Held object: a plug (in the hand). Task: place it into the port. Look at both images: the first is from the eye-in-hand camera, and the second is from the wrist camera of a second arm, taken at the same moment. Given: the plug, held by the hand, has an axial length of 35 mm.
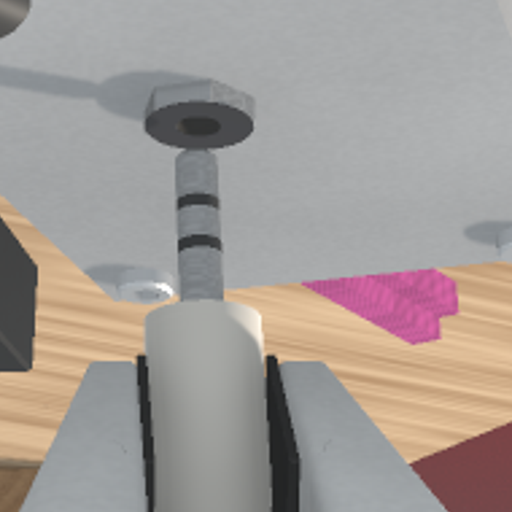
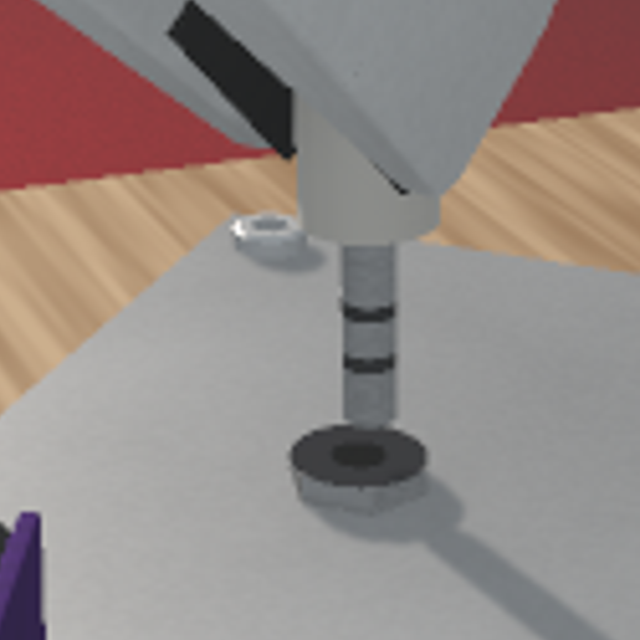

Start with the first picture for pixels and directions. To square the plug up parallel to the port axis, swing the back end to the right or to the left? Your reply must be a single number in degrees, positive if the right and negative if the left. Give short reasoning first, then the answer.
Tip at x=195, y=153
20 mm back along its center line: x=205, y=397
If it were straight, that would be at x=195, y=397
The difference has a component of 10.0 px to the right
At about 13.26 px/mm, that's 10.0 / 13.26 = 0.8 mm
Its back end leans asin(0.8 / 20) = 2° that way, so its tip points to the left
Answer: -2
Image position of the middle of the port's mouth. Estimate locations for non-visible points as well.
x=198, y=126
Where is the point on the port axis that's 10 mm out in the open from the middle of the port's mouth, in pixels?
x=199, y=240
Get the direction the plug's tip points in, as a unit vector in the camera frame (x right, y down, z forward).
[0.00, -0.83, 0.55]
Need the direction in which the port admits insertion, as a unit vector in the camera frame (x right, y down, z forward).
[0.04, -0.83, 0.55]
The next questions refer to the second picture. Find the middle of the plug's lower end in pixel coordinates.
x=370, y=422
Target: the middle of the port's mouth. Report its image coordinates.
x=359, y=455
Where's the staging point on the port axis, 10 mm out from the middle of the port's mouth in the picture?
x=362, y=314
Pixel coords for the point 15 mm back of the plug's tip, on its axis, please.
x=368, y=205
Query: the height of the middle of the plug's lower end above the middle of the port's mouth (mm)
2.2 mm
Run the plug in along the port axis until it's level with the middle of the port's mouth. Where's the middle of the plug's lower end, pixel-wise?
x=369, y=452
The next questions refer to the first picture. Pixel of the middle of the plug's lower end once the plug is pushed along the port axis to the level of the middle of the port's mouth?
x=195, y=130
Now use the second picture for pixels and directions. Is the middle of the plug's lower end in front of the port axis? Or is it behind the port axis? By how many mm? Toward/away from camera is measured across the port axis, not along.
behind, 0.4 mm
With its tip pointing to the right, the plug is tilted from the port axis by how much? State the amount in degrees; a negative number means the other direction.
+2
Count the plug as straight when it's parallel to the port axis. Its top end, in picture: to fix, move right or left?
right
